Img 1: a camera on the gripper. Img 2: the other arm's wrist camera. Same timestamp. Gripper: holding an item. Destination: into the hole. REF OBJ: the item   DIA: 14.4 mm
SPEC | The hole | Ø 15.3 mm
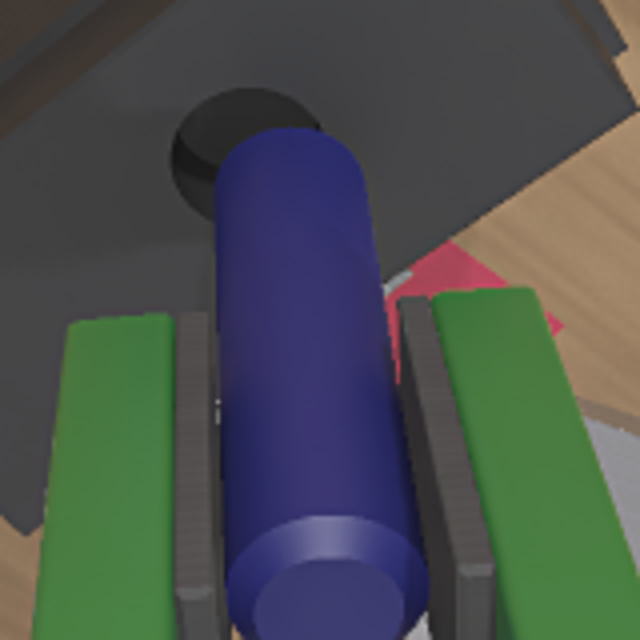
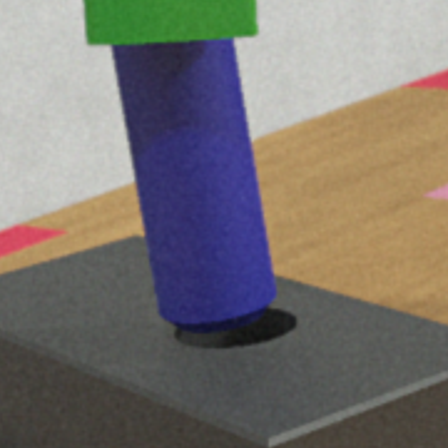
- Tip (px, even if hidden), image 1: (289, 183)
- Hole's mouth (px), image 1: (249, 159)
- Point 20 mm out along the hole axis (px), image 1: (256, 257)
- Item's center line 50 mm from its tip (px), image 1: (320, 518)
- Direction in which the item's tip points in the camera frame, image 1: [-0.04, -0.67, 0.74]
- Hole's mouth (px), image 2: (235, 327)
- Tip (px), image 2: (220, 318)
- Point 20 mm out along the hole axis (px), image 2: (218, 169)
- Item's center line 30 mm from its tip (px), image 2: (178, 76)
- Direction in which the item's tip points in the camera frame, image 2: [0.16, 0.97, 0.20]
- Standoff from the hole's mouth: 0.0025 m
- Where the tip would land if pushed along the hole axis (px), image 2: (222, 338)
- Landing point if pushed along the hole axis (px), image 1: (287, 172)
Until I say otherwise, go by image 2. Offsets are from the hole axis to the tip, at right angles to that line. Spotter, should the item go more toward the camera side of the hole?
No
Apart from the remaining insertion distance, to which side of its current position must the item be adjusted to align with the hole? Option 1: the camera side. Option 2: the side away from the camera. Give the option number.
2
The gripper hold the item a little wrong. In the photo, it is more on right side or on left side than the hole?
Left side
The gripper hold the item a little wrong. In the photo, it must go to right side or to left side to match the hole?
Right side
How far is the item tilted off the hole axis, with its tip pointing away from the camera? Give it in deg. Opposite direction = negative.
0
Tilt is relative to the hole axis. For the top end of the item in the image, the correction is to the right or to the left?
right
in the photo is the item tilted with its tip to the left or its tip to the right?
right
